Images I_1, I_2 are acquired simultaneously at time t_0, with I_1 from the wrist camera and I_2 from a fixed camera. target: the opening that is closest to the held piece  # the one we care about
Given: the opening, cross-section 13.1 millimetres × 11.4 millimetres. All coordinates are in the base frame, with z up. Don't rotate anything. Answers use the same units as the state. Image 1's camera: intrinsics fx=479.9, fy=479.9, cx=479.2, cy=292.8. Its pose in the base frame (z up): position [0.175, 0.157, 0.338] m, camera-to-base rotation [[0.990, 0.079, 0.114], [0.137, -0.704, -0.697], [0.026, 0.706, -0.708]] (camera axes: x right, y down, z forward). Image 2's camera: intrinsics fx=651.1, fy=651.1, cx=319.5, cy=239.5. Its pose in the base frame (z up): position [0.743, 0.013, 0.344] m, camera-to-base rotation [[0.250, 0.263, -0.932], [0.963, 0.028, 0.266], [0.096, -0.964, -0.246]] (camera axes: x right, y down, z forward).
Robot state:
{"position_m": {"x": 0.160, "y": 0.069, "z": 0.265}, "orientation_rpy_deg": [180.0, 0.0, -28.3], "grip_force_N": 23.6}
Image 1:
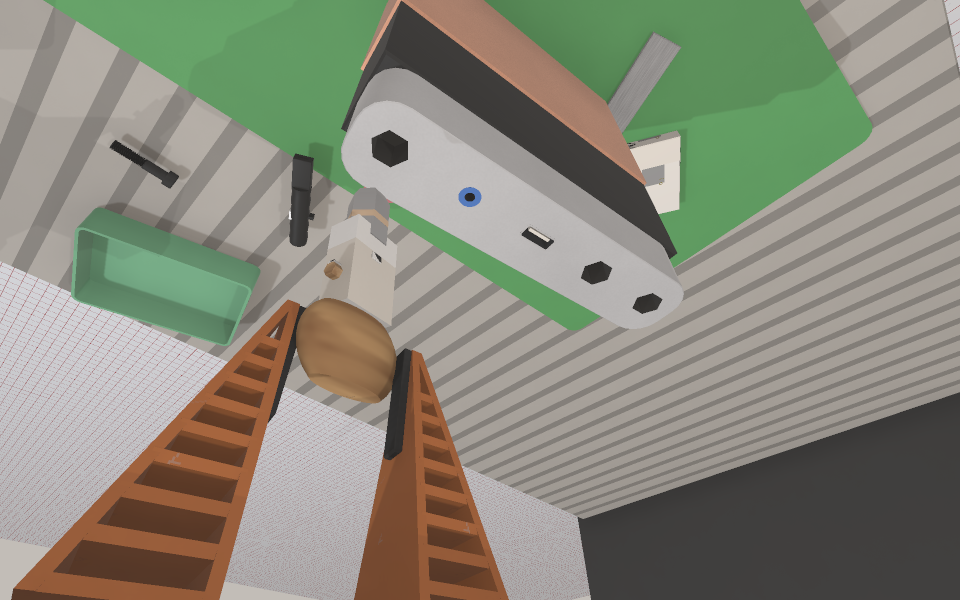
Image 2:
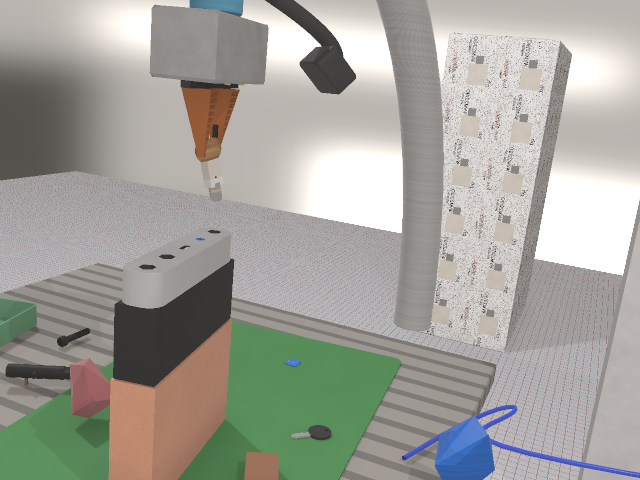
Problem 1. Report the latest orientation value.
[180.0, 0.0, -28.3]
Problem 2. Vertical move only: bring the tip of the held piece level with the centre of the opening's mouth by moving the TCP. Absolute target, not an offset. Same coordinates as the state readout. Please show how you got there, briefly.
Now at {"x": 0.160, "y": 0.069, "z": 0.265}
Move by {"x": 0.000, "y": 0.000, "z": -0.029}
x: 0.160 + 0.000 = 0.160
y: 0.069 + 0.000 = 0.069
z: 0.265 - 0.029 = 0.236
So: {"x": 0.160, "y": 0.069, "z": 0.236}
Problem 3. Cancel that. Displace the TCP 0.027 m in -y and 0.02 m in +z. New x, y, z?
{"x": 0.160, "y": 0.042, "z": 0.285}
